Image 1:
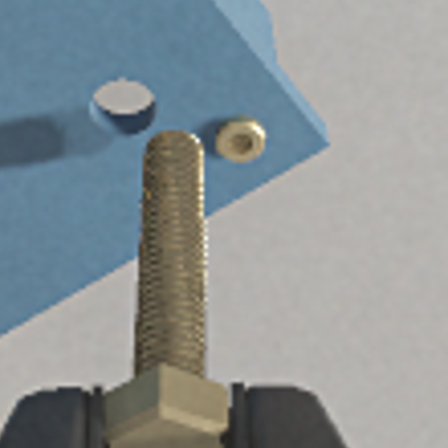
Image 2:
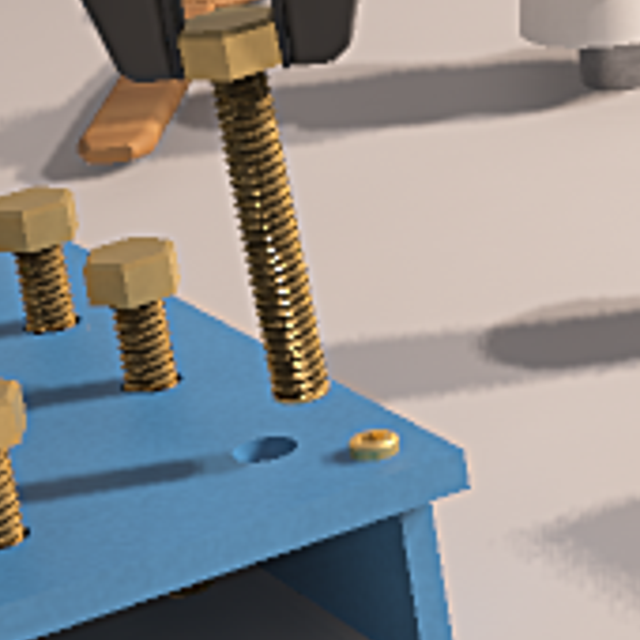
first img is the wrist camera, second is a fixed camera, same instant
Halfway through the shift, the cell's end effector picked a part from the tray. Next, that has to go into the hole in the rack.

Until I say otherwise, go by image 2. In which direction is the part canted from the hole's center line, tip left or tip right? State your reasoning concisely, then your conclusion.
Tip at (301,394)
30 mm back along its center line: (233,50)
If it were straight, that would be at (243,48)
The difference has a component of 10.6 px left
At about 12.45 px/mm, that's 10.6 / 12.45 = 0.9 mm
Its tail end leans asin(0.9 / 30) = 2° that way, so its tip points right
So: Right

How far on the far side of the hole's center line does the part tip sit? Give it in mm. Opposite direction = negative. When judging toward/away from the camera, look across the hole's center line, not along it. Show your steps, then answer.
Image 2: tip at (301,394), hole at (265,449)
Image 1: tip at (173,152), hole at (123,108)
Let g be the gap along the axis, d the offset away from image 2's camera, and s the offset to the right in image 2
s ≈ 3.8 mm
In image 2 it looks 4.0 mm out along the axis: 0.94 g + 0.35 d = 4.0
In image 1 it looks 3.4 mm out along the axis: 0.54 g - 0.81 d - 0.22 s = 3.4
Solving: g = 5.0 mm, d = -1.9 mm
So: -1.9

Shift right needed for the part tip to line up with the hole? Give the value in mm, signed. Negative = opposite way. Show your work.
Tip at (301,394), hole at (265,449)
Gap along the axis ≈ 5.0 mm
Pushed straight in, it lands at (310,449)
Its miss has a component of 45.3 px right
Scale that way ≈ 11.94 px/mm
Offset = 45.3 / 11.94 = 3.8 mm
So: -3.8
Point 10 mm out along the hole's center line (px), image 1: (121,179)
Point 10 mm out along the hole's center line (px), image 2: (245,338)
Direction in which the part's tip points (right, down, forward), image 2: [0.17, 0.93, 0.33]
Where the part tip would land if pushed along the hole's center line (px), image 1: (172,118)
